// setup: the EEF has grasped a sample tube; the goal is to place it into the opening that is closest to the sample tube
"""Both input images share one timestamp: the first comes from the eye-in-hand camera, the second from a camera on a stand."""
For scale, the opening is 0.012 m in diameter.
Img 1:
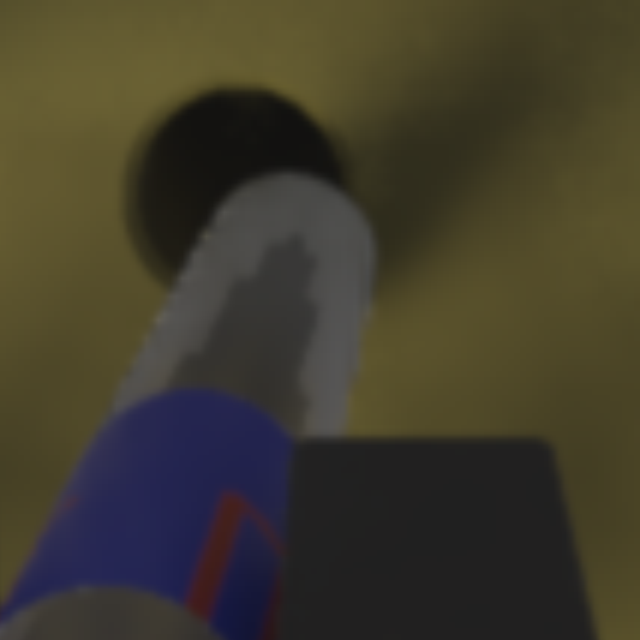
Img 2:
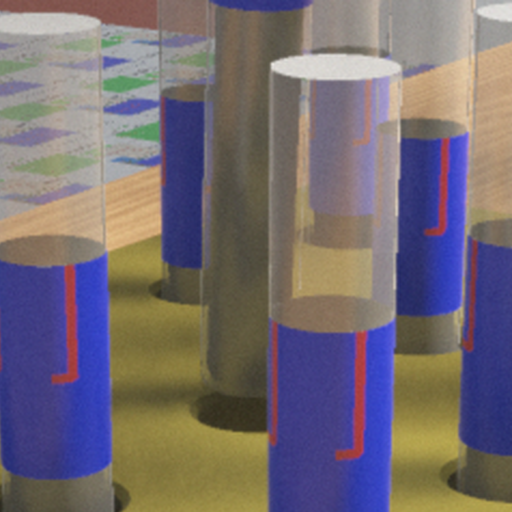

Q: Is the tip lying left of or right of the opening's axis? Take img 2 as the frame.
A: left
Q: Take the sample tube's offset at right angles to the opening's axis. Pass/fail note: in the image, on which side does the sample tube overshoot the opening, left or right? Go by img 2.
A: Left
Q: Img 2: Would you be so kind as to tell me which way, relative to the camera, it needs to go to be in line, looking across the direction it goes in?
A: Toward the camera
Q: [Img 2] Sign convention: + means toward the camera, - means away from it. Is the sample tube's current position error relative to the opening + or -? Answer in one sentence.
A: The error is -.
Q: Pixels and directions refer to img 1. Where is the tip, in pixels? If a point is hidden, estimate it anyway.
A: (289, 263)
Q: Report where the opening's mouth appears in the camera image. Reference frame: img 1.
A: (239, 194)
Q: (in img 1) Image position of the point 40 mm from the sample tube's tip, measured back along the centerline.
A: (191, 525)
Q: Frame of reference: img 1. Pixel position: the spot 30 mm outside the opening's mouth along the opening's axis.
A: (191, 363)
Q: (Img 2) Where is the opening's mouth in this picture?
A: (254, 409)
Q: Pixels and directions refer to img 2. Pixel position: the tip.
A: (247, 381)
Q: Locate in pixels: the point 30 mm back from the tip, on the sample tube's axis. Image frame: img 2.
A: (256, 99)
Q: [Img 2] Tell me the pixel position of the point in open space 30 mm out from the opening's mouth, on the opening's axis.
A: (255, 121)
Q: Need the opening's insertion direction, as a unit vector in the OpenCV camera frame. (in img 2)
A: [-0.01, 0.92, 0.39]
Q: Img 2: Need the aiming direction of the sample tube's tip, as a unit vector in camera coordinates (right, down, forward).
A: [-0.04, 0.90, 0.43]
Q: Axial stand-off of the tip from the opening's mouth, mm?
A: 1.6 mm
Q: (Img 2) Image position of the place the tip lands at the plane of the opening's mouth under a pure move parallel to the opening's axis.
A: (247, 395)
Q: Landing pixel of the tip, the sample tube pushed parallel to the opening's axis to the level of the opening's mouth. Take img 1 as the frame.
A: (290, 255)
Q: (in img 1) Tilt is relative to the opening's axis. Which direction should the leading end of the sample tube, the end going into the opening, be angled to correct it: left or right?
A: left
